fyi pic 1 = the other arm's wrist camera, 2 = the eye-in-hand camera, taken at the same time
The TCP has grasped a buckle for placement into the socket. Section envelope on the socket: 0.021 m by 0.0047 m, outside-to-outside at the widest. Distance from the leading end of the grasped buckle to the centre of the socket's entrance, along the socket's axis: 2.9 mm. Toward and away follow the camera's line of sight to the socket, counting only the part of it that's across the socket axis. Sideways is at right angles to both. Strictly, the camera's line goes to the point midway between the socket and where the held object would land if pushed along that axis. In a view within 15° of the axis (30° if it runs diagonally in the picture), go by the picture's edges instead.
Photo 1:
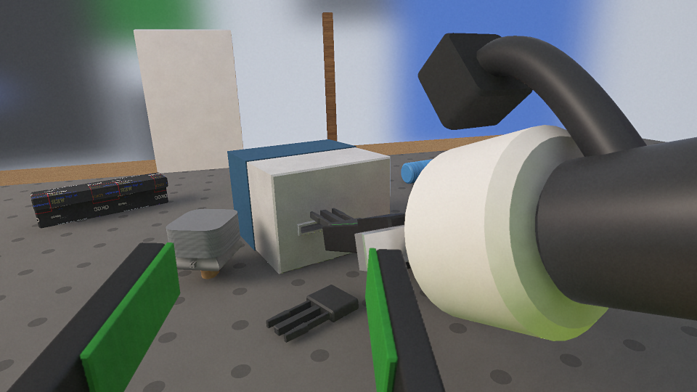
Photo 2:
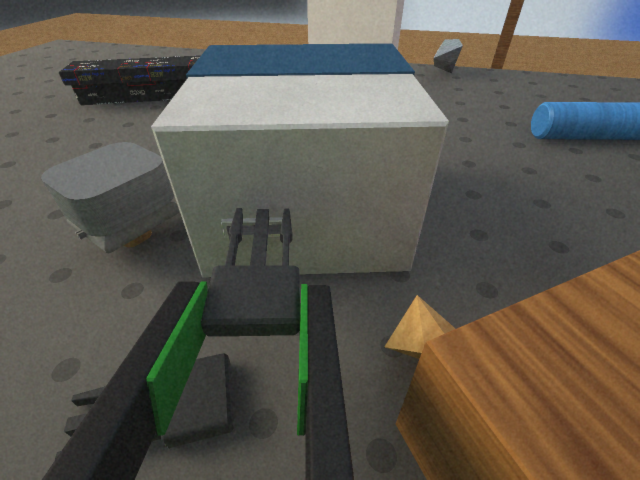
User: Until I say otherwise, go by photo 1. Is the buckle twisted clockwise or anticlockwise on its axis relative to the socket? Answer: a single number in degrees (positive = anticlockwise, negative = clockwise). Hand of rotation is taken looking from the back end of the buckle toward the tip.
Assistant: -3.5

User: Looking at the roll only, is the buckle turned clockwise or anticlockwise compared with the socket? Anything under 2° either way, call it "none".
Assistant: clockwise

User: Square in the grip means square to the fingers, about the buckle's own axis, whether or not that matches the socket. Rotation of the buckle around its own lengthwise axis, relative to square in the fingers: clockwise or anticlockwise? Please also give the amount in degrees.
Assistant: 0.0°

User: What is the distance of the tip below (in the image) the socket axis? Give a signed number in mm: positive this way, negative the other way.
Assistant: -10.6

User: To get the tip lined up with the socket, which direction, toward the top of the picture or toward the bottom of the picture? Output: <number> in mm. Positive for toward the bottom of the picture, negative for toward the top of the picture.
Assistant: 10.6
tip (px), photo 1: (322, 212)
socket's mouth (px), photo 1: (315, 227)
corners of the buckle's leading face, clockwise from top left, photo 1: (310, 211), (334, 207), (334, 213), (310, 217)
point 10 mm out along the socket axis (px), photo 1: (322, 231)
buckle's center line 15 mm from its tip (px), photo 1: (333, 219)
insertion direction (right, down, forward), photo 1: [-0.52, -0.24, 0.82]
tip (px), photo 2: (263, 213)
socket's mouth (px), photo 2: (255, 229)
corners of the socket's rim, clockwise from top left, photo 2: (225, 225), (282, 224), (283, 233), (228, 235)
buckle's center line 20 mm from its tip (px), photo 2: (259, 252)
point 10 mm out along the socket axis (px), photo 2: (252, 248)
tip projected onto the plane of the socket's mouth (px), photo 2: (264, 208)
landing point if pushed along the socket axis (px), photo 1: (320, 211)

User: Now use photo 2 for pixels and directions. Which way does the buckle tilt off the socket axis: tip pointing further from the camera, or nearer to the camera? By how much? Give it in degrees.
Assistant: 0.2° nearer

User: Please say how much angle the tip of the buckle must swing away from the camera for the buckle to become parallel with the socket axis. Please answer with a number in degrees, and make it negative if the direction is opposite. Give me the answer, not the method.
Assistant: 0.2
